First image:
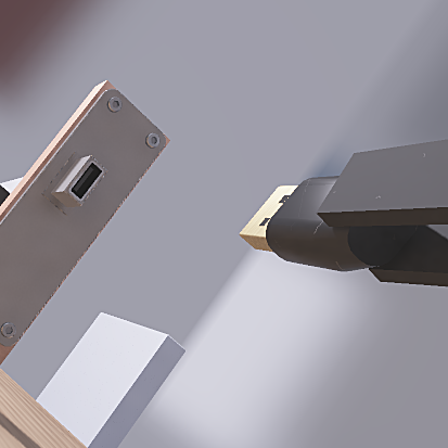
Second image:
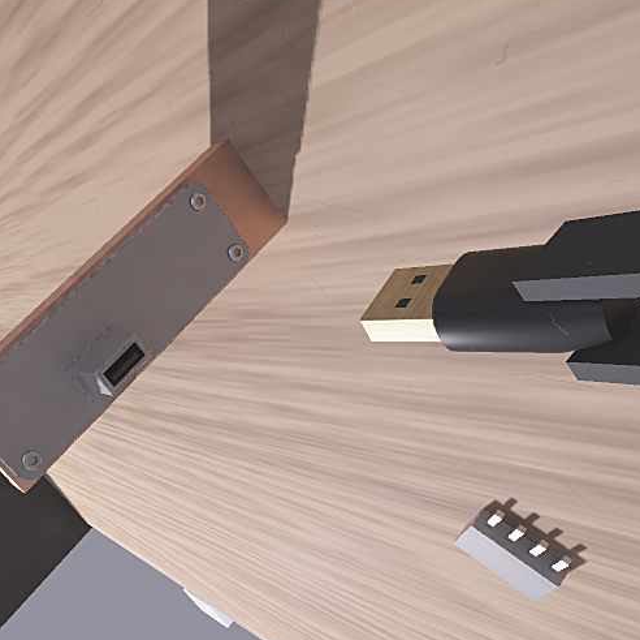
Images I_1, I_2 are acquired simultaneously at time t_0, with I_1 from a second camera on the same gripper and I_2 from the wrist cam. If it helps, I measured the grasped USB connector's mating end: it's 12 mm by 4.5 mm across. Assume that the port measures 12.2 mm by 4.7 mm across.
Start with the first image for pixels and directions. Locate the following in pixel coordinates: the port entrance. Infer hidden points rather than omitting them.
(86, 180)
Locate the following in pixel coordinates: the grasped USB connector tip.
(267, 217)
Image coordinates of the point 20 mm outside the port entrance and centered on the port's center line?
(112, 176)
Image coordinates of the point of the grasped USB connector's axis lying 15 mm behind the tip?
(313, 220)
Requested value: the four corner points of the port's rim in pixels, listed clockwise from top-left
(92, 162), (102, 171), (80, 199), (70, 190)
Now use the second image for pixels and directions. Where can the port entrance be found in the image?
(124, 364)
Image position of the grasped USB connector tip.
(382, 304)
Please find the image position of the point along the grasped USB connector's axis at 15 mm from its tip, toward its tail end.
(480, 300)
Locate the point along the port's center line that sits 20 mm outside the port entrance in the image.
(159, 368)
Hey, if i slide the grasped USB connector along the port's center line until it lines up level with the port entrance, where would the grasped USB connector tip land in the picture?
(133, 314)
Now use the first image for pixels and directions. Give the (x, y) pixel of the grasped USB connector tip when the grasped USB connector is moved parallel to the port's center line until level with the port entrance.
(84, 220)
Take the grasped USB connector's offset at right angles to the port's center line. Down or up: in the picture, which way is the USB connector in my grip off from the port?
down
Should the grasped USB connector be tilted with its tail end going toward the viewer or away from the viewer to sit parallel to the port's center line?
away
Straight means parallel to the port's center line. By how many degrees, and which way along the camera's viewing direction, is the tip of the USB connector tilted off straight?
11° away from the camera
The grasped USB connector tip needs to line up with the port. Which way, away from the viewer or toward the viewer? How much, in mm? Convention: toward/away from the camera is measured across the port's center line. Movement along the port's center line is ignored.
away, 2 mm
